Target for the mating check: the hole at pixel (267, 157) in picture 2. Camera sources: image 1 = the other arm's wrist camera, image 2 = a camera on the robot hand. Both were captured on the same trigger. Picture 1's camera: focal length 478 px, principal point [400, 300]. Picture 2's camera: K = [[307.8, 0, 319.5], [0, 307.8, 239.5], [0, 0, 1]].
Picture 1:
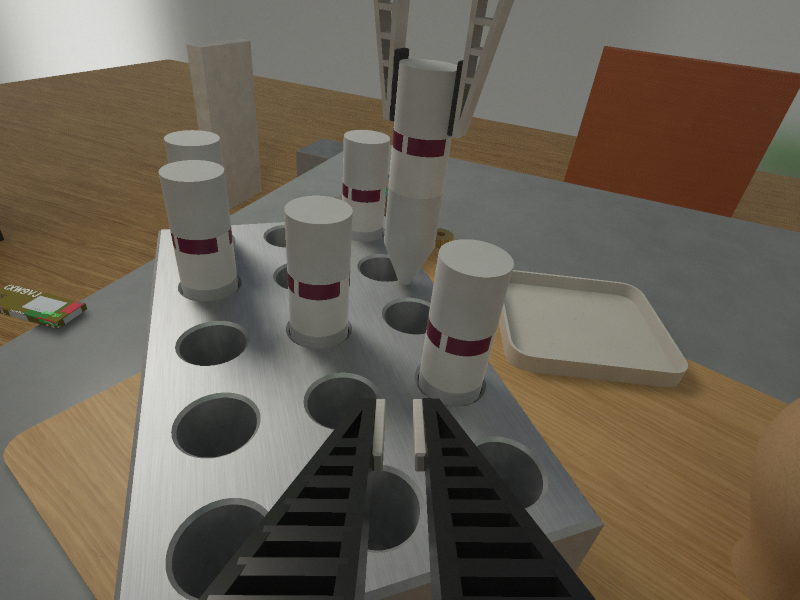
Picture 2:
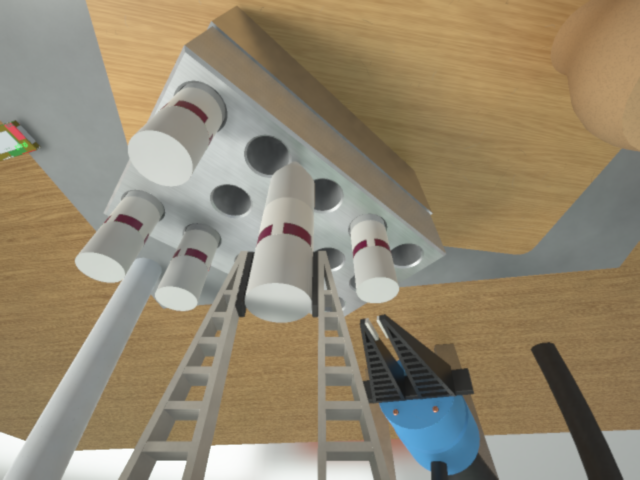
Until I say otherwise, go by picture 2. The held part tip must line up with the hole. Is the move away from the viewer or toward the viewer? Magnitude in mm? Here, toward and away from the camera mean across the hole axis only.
Toward, 1.4 mm
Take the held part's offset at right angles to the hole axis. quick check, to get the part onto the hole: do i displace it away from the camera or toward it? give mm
toward the camera, 1.4 mm
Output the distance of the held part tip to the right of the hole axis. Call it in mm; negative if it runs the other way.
17.0
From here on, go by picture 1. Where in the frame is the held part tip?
[404, 281]
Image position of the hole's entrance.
[383, 267]
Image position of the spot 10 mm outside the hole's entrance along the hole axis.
[385, 251]
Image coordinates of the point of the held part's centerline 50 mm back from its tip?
[415, 190]
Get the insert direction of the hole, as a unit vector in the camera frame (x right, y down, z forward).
[-0.09, 0.82, 0.57]
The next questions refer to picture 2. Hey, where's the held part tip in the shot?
[294, 165]
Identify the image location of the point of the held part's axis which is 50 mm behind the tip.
[288, 216]
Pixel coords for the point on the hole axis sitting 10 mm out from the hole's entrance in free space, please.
[265, 165]
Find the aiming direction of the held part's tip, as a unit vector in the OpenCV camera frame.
[0.00, -0.68, 0.73]
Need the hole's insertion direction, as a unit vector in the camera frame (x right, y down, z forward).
[0.01, -0.68, 0.73]
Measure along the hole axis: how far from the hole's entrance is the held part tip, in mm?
0.2 mm
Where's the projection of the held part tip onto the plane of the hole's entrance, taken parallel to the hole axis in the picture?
[294, 165]
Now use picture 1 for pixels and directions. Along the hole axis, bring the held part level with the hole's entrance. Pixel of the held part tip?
[404, 281]
